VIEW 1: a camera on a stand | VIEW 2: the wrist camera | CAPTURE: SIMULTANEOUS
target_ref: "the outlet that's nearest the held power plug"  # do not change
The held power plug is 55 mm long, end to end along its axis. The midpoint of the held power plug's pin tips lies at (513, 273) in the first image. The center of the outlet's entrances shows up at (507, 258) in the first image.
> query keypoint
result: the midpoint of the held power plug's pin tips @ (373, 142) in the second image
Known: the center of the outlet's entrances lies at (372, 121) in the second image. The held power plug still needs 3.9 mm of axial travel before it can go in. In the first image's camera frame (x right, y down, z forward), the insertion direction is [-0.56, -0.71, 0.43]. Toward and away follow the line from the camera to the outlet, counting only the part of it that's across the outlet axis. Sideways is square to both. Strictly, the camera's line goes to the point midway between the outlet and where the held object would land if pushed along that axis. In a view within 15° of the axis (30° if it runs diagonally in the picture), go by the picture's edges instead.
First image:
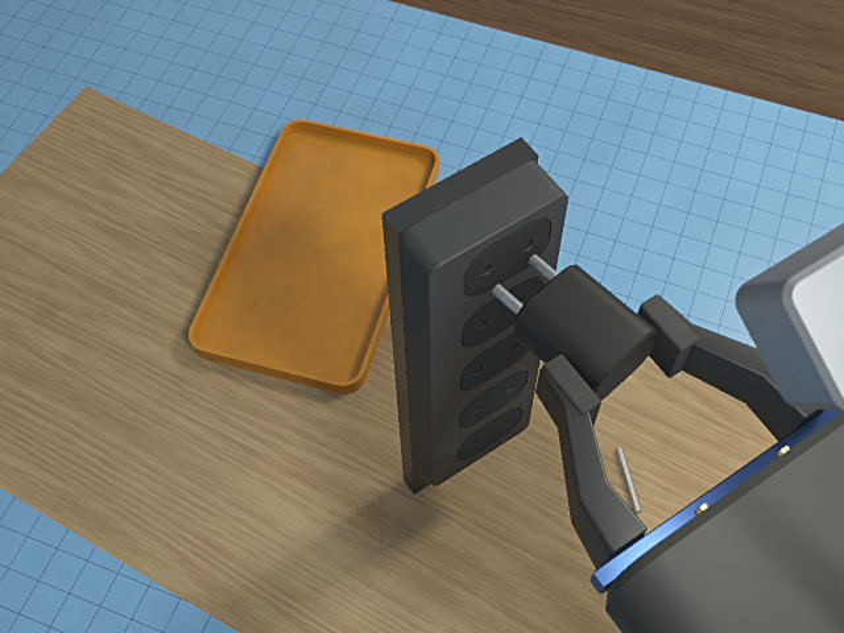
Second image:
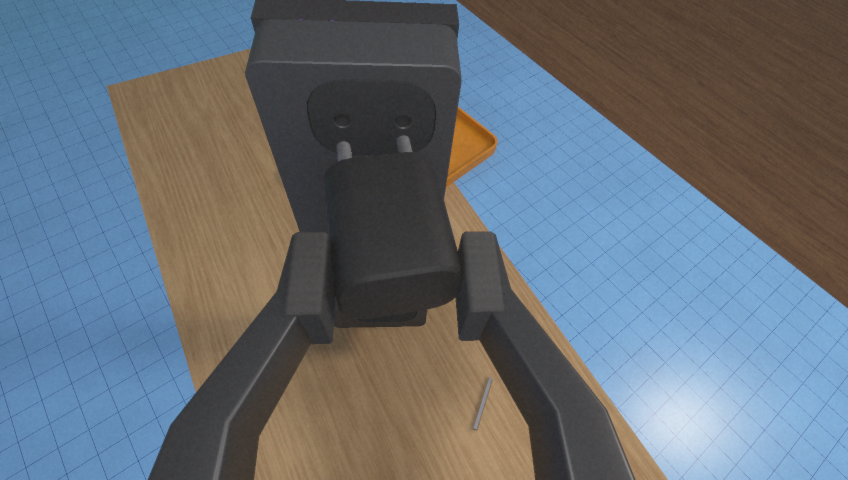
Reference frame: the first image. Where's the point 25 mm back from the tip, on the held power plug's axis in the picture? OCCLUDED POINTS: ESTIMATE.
(563, 315)
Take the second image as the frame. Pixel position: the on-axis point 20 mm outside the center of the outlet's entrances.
(371, 170)
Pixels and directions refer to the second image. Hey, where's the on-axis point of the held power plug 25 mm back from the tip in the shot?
(384, 204)
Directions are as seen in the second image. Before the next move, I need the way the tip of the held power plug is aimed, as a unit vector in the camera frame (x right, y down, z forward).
[-0.20, -0.84, 0.50]
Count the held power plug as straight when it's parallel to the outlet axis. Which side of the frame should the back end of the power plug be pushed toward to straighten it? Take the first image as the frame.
Left
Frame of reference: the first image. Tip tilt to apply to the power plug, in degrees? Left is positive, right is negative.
-8.3°
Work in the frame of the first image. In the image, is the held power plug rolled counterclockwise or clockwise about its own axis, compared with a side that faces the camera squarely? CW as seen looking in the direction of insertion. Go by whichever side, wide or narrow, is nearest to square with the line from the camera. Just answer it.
clockwise
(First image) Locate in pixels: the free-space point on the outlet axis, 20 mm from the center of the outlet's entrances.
(541, 296)
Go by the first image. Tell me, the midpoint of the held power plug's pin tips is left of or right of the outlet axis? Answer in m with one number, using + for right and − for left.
-0.002
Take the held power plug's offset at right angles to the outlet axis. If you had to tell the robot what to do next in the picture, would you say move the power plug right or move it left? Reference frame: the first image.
I'd say move it right.
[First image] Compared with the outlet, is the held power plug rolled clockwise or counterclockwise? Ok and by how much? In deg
0.0°
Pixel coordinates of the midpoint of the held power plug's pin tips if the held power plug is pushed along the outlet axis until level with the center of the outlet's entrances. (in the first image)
(506, 265)
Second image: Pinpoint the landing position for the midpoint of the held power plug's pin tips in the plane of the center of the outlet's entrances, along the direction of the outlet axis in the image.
(373, 133)
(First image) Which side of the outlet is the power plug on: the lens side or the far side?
the far side
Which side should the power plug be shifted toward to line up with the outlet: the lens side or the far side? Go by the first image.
the lens side
